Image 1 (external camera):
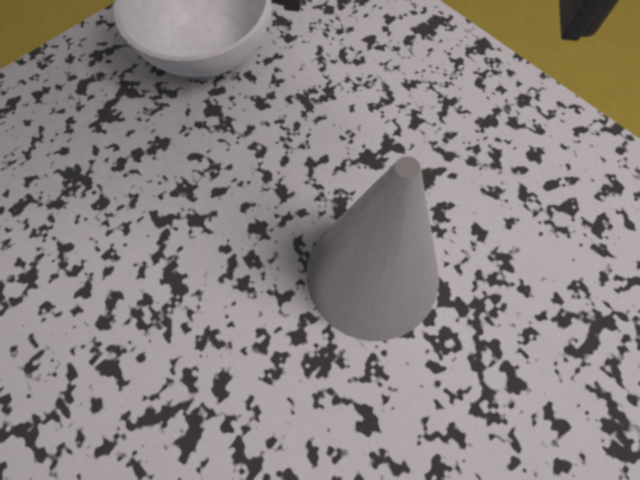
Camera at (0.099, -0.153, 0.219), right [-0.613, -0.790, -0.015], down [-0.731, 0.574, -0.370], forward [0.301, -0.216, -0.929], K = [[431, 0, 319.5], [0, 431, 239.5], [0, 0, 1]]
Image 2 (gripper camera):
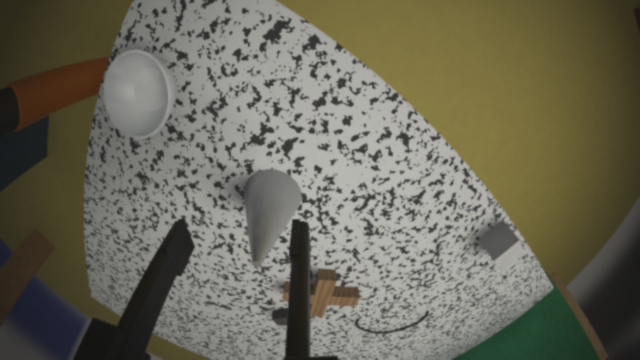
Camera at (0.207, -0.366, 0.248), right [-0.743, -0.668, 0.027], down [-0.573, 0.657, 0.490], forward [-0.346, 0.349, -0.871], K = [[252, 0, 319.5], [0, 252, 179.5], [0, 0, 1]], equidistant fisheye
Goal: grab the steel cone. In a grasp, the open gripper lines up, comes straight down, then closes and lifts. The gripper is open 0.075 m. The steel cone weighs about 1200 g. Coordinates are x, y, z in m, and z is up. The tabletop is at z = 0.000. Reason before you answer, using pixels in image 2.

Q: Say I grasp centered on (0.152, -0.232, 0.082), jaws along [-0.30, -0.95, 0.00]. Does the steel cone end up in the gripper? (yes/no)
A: Open fingertips: (227, 238) and (293, 205)
Their height above the table: 0.082 m
Way in: clear.
The fingers overlap it by 0.010 m from their tips.
They meet a corner or a slope.
That's too steep for friction to hold.
Answer: no
